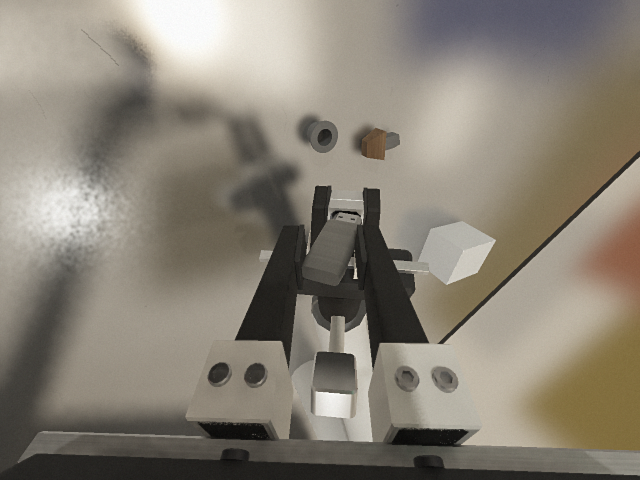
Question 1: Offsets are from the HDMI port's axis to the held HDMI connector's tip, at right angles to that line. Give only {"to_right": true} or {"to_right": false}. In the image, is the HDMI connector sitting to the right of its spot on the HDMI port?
{"to_right": true}
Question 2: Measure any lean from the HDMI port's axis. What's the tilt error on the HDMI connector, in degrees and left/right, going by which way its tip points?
14° right
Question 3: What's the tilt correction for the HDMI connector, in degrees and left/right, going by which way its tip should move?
14° left
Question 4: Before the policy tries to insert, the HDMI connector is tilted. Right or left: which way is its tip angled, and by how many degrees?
Right, 14 degrees
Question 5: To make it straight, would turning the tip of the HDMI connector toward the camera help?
No
